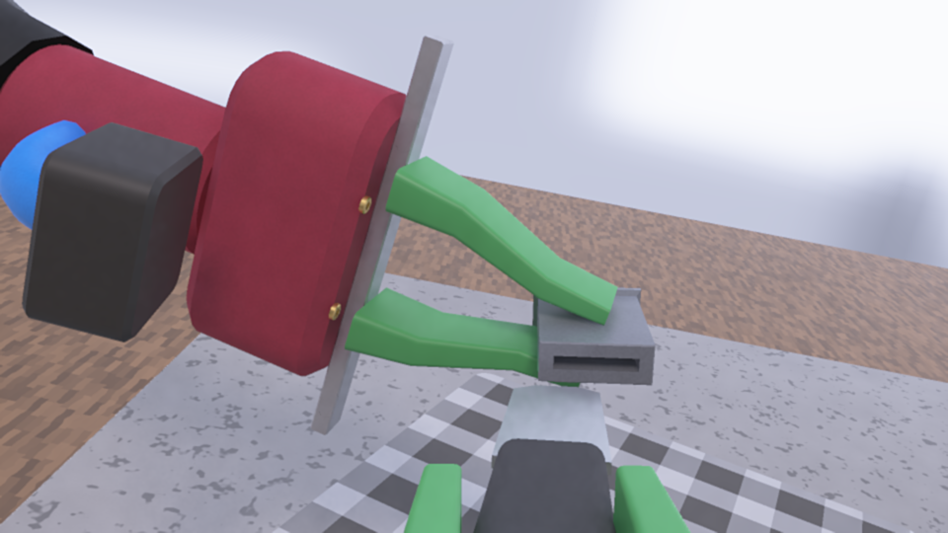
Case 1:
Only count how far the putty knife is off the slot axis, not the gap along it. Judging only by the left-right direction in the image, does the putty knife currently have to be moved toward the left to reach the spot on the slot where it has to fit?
No

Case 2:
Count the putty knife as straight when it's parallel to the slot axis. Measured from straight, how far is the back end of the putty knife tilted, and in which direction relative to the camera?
13°, toward the camera

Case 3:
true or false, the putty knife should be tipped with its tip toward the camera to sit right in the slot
true

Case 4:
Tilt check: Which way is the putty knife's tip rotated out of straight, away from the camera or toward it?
The tip is rotated 13° away from the camera.

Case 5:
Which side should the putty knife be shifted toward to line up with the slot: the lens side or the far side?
the lens side

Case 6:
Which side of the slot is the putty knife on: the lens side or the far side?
the far side
